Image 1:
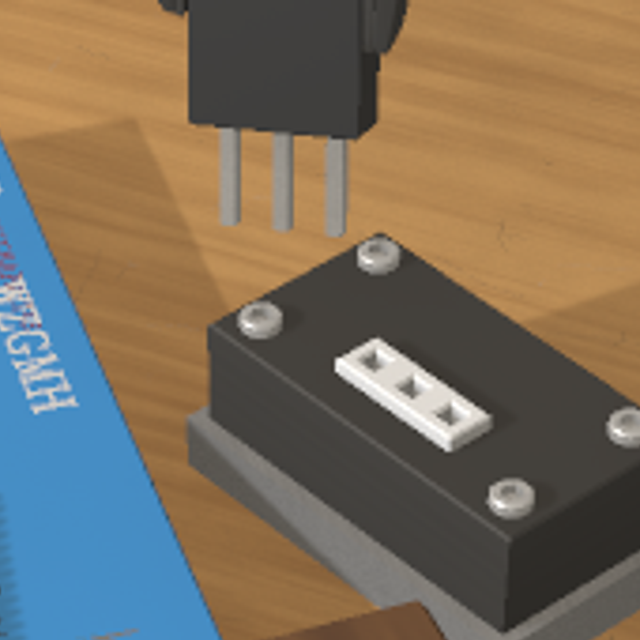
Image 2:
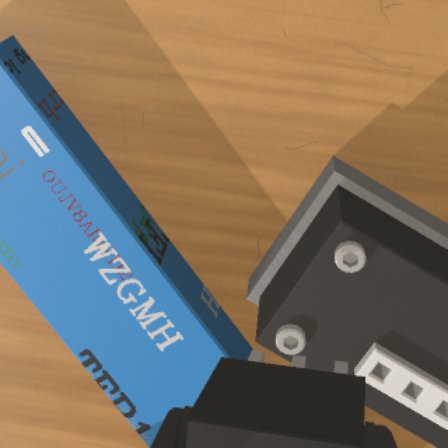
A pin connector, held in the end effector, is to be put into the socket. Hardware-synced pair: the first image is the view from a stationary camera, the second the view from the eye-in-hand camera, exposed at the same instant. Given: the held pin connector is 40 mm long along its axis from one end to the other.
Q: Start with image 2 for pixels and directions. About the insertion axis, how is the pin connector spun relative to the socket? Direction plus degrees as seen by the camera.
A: CCW 29°
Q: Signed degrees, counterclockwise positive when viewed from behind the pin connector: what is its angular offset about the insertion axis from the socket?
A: +29
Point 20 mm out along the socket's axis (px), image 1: (418, 269)
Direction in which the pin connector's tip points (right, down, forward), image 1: [0.02, 0.85, 0.53]
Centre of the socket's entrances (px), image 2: (414, 391)
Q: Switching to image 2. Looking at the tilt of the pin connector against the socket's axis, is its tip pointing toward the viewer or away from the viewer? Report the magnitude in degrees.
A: 18° away
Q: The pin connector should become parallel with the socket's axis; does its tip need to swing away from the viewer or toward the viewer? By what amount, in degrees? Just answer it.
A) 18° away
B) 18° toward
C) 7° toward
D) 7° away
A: B
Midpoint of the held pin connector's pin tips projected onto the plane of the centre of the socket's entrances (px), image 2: (299, 325)
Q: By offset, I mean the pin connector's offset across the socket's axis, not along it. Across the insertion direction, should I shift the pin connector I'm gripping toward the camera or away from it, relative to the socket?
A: I should shift it away from the camera.
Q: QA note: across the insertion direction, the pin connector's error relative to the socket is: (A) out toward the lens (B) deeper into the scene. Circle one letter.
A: A
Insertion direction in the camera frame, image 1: [0.02, 0.64, 0.77]
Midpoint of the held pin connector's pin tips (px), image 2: (299, 362)
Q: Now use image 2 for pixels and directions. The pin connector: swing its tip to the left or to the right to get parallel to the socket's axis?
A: Left
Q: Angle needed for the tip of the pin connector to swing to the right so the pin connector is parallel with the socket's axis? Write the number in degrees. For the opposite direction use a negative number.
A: -3
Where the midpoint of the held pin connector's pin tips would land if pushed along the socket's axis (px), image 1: (282, 295)
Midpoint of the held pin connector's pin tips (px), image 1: (283, 228)
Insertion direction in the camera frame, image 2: [0.09, -0.22, 0.97]
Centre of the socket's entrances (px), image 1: (413, 386)
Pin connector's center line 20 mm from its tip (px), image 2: (287, 405)
